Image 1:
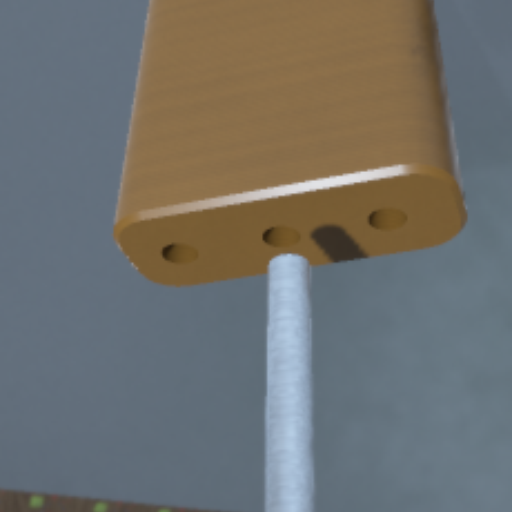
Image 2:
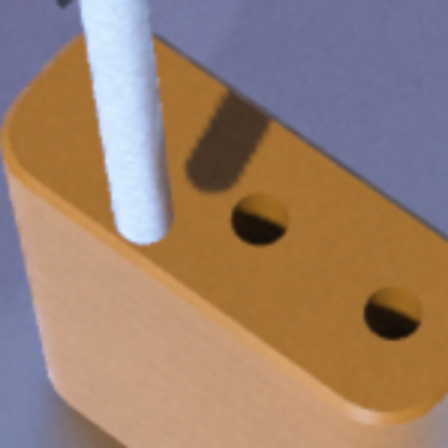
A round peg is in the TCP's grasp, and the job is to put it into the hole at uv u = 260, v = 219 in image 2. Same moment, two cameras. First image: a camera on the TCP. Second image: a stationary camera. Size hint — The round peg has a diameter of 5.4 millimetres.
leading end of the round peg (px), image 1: [289, 262]
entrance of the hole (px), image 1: [281, 236]
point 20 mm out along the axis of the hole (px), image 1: [280, 367]
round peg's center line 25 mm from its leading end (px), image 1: [289, 459]
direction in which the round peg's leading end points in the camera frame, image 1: [0.00, -0.69, 0.73]
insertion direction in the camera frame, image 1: [0.01, -0.69, 0.72]
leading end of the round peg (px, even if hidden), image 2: [144, 219]
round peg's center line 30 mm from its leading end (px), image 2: [120, 50]
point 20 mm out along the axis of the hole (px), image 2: [254, 116]
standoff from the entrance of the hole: 11.5 mm
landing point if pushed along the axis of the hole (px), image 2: [152, 274]
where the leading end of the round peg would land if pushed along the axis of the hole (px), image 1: [289, 189]
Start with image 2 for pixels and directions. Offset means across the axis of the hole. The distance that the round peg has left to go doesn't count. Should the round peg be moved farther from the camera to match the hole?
Yes
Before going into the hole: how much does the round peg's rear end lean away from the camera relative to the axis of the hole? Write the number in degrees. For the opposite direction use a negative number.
0
